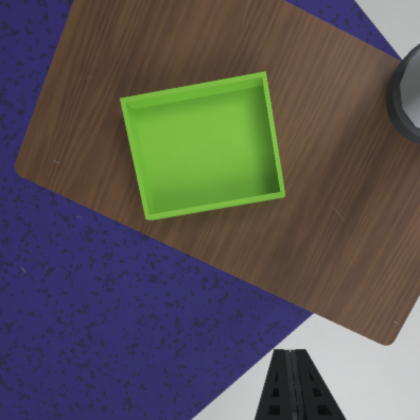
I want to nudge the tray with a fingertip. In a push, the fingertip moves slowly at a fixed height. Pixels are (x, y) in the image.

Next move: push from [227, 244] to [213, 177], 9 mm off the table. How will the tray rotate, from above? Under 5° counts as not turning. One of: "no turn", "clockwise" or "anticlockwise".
no turn
